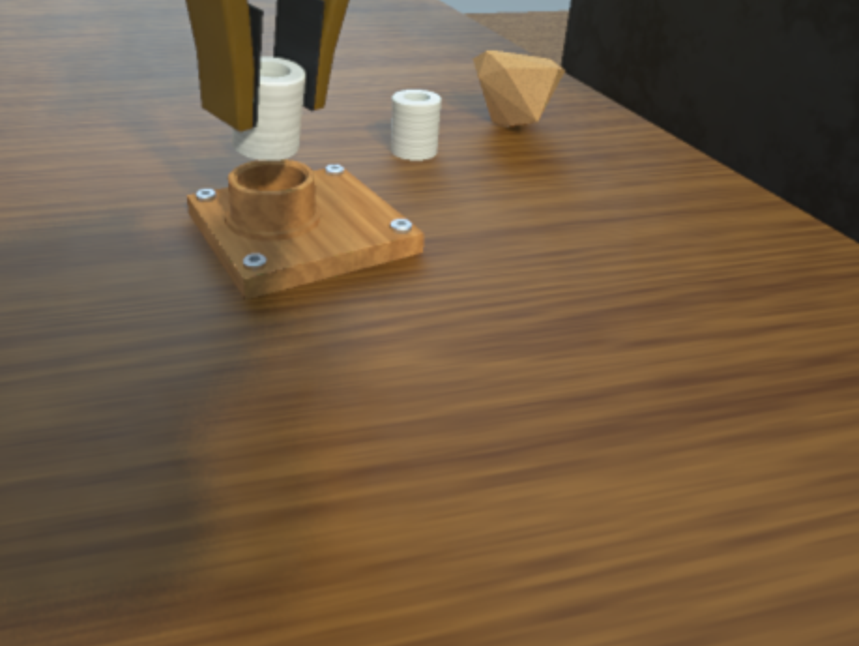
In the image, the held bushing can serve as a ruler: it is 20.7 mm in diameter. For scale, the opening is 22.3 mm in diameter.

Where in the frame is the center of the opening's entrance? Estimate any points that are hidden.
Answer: (271, 174)
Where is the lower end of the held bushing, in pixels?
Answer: (265, 144)
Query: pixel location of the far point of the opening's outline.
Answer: (270, 161)
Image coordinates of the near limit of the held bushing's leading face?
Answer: (266, 160)
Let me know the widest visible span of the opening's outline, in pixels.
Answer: 69
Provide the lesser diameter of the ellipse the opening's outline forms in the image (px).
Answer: 28
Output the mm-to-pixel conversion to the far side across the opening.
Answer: 1.3
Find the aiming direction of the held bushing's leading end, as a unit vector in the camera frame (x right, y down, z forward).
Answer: [-0.12, 0.84, 0.54]
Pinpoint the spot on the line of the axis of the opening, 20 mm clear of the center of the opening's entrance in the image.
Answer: (268, 116)
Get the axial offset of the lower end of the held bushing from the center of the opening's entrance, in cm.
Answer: 1.2
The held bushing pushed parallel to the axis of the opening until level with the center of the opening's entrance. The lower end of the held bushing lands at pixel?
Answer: (267, 179)
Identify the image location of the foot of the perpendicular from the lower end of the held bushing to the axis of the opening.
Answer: (269, 140)
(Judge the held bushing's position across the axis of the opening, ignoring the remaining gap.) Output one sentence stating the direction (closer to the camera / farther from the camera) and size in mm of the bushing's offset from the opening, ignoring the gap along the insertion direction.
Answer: The bushing is 3 mm closer to the camera.
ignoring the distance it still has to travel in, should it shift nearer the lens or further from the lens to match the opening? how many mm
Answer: further from the lens, 3 mm
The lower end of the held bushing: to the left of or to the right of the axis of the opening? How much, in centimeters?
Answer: 0.1 cm left
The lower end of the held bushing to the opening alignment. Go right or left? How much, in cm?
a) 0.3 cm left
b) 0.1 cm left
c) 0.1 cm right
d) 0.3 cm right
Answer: c
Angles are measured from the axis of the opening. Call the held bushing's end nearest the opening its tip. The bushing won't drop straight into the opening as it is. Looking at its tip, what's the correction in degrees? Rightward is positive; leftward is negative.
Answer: +6°
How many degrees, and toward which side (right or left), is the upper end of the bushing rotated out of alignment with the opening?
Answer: 6° to the right
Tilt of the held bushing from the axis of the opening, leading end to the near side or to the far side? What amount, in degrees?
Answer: 6° to the far side
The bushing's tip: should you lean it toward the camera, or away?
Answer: toward
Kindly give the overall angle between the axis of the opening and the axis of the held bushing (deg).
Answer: 8
